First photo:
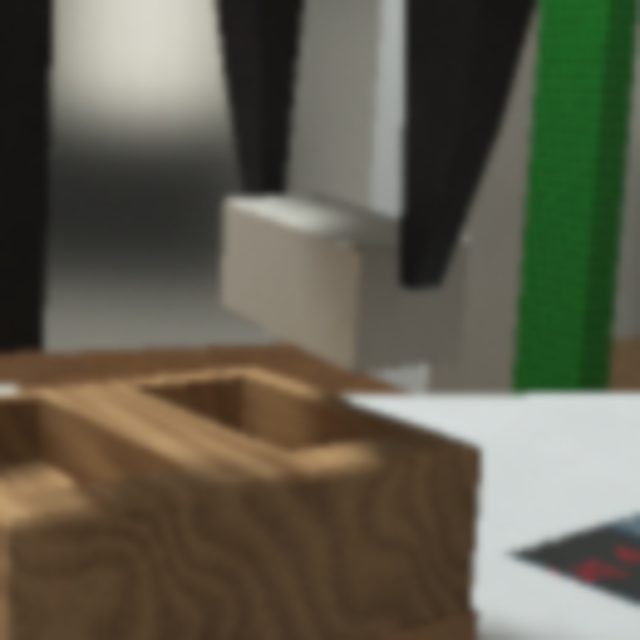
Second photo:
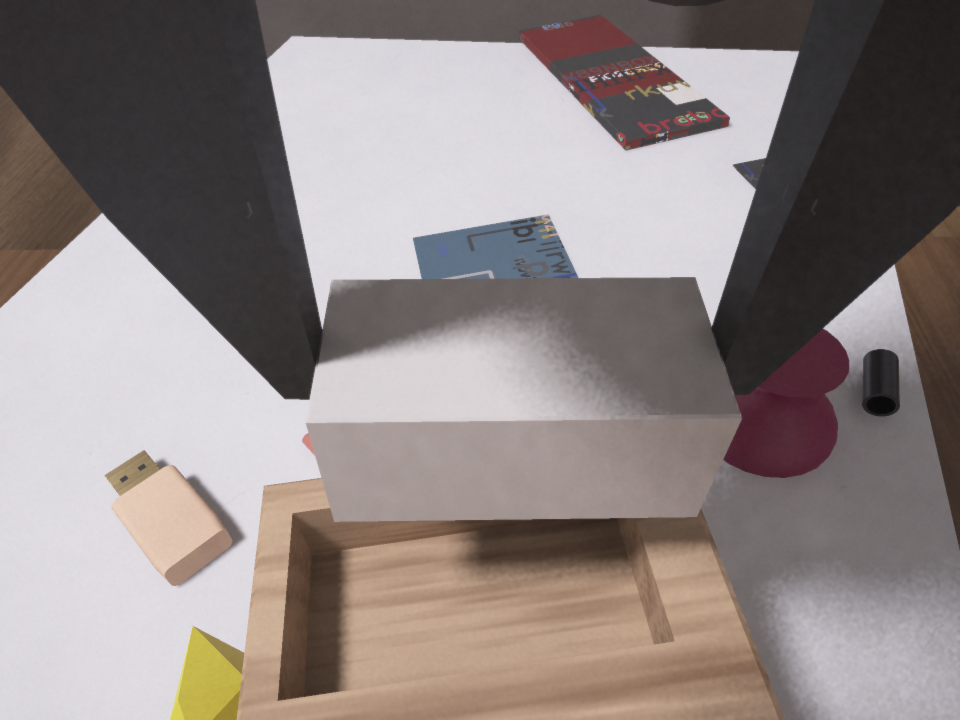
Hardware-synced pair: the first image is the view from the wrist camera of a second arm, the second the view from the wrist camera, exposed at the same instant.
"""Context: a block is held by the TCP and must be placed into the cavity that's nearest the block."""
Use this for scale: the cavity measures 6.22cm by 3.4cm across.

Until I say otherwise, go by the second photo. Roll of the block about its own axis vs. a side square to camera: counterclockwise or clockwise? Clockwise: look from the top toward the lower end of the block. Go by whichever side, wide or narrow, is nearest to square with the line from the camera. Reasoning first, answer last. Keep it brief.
Across its lower end, its midline runs from (344, 449) to (678, 446)
Square to the camera, that would run from (346, 435) to (680, 460)
So it's rolled about 6° counterclockwise
Final answer: counterclockwise
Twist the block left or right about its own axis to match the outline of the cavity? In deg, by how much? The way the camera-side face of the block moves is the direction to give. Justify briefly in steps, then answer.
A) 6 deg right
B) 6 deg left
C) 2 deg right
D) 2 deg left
Across its lower end, its midline runs from (344, 449) to (678, 446)
Matched to the cavity, that would run from (343, 464) to (674, 432)
So it's rolled about 6° left
Final answer: A
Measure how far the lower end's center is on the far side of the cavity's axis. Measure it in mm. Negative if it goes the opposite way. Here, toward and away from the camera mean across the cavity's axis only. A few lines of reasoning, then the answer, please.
The second photo: lower end at (511, 447), cavity at (466, 571)
The first photo: lower end at (333, 332), cavity at (262, 409)
Let g be the gap along the axis, d the offset away from the second photo's camera, and s the offset to the right in the second photo
s ≈ 9.9 mm
In the second photo it looks 17.9 mm out along the axis: 0.48 g + 0.87 d - 0.07 s = 17.9
In the first photo it looks 17.5 mm out along the axis: 0.97 g + 0.14 d - 0.2 s = 17.5
Solving: g = 18.5 mm, d = 11.2 mm
Final answer: 11.2
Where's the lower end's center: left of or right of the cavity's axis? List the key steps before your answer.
Lower end at (511, 447), cavity at (466, 571)
Gap along the axis ≈ 18.5 mm
Pushed straight in, it lands at (515, 510)
Its miss has a component of 55.8 px right
Scale that way ≈ 5.63 px/mm
Offset = 55.8 / 5.63 = 9.9 mm
Final answer: right
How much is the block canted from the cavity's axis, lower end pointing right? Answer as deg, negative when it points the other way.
-4
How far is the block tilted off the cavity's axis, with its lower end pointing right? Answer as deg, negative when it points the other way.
-4
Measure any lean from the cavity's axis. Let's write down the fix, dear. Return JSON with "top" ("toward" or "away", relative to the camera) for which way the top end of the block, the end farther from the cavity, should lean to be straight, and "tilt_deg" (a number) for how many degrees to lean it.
{"top": "away", "tilt_deg": 3}
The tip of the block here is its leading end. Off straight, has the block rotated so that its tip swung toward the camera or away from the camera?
Away from the camera
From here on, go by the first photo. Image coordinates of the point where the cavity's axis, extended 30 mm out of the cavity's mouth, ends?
(268, 276)
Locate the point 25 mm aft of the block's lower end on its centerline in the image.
(339, 221)
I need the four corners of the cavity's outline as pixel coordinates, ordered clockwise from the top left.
(126, 386), (244, 374), (413, 434), (285, 453)
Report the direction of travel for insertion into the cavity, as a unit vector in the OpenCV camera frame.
[-0.05, 0.99, 0.12]
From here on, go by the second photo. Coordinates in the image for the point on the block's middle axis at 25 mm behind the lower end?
(519, 344)
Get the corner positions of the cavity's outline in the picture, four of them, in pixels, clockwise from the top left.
(292, 513), (619, 467), (674, 641), (277, 700)
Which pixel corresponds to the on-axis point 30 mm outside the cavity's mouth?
(448, 467)
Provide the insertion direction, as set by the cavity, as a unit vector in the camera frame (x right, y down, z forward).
[0.07, 0.70, 0.71]
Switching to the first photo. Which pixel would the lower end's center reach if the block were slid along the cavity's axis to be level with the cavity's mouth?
(328, 414)
